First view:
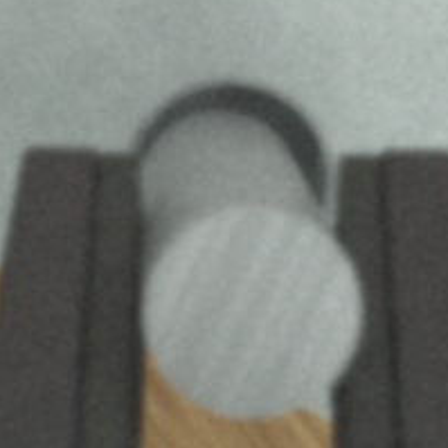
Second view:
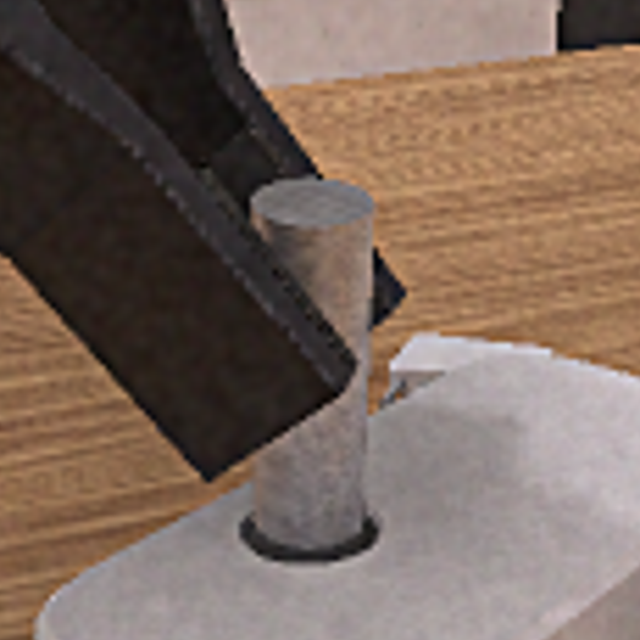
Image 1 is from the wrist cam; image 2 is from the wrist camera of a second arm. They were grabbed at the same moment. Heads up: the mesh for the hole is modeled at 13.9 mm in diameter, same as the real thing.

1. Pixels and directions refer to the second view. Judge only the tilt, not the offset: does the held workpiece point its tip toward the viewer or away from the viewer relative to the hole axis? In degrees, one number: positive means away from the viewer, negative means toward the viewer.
5
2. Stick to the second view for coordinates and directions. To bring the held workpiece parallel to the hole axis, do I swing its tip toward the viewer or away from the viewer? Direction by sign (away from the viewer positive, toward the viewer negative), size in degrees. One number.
-5
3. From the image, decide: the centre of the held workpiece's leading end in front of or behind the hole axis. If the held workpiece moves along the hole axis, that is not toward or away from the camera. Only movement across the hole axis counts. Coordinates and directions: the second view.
behind
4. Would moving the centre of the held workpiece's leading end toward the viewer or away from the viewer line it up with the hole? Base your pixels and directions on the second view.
toward
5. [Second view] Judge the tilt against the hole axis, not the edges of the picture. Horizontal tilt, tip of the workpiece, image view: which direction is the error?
Left
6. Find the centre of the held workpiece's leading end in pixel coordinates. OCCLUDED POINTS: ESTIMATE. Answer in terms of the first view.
(218, 190)
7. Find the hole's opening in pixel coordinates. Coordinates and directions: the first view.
(230, 181)
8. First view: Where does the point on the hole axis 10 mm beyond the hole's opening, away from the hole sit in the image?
(229, 219)
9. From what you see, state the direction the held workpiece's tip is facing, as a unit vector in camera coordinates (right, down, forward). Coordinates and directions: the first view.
[-0.07, -0.11, 0.99]
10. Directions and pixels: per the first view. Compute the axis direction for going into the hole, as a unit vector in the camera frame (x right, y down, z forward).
[0.00, -0.18, 0.98]
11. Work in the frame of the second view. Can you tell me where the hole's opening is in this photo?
(311, 527)
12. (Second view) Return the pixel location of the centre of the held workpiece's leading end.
(308, 517)
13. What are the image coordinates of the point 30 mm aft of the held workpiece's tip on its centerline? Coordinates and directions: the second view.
(312, 250)
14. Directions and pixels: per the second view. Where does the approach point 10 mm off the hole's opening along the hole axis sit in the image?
(307, 440)
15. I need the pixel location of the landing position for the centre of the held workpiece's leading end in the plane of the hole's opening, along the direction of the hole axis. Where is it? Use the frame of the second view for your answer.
(308, 523)
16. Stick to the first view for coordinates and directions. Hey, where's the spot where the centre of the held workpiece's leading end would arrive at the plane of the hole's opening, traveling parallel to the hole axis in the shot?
(218, 187)
